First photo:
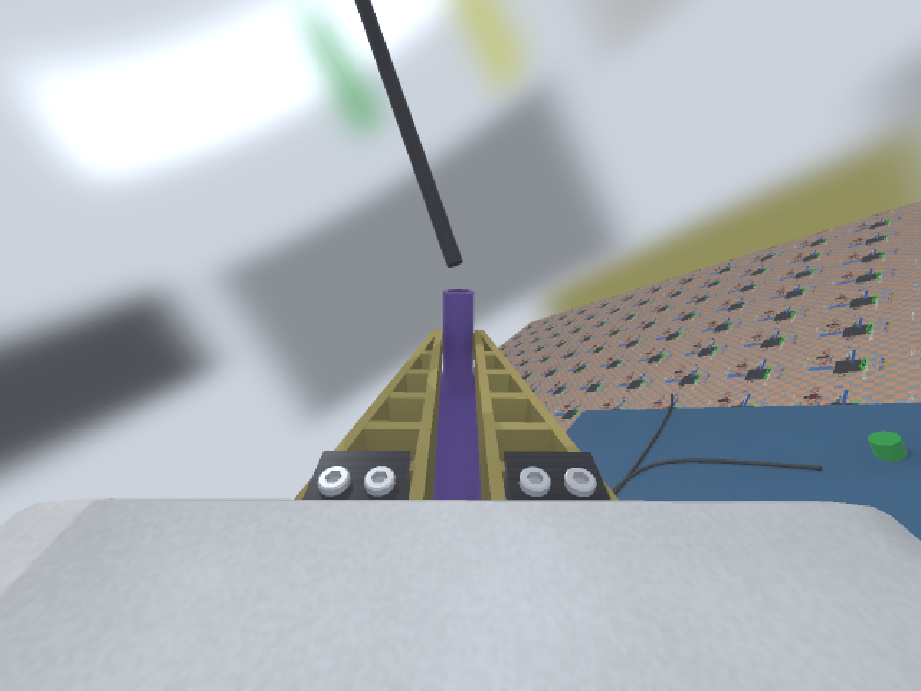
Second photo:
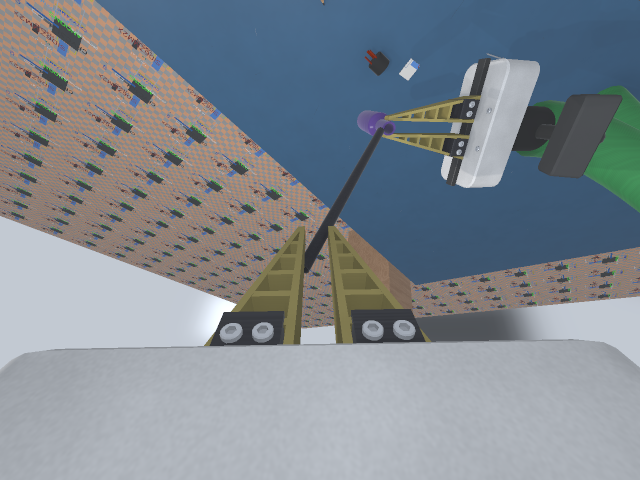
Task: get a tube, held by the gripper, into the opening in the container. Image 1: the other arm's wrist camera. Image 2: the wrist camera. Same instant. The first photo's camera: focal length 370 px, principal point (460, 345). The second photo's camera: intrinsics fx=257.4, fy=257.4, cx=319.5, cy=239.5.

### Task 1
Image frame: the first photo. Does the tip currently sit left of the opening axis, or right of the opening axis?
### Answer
Left
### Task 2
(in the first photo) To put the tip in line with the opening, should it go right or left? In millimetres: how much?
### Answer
1 mm right
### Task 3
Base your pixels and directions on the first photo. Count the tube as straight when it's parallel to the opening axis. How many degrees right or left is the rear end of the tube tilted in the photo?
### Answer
19° left.
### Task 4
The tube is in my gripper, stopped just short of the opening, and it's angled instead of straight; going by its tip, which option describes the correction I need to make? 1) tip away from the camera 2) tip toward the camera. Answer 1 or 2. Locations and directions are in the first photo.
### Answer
1
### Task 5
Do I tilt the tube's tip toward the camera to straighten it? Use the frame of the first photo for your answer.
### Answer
No.
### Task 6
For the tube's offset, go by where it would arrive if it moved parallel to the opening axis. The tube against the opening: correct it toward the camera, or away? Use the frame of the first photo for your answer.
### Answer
toward the camera
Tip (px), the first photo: (454, 263)
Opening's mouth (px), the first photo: (458, 291)
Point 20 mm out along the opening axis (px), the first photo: (458, 234)
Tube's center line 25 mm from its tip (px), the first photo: (434, 206)
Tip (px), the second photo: (380, 131)
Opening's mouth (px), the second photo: (388, 128)
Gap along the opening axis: 9 mm
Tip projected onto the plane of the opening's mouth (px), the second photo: (378, 130)
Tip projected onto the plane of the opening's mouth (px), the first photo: (454, 287)
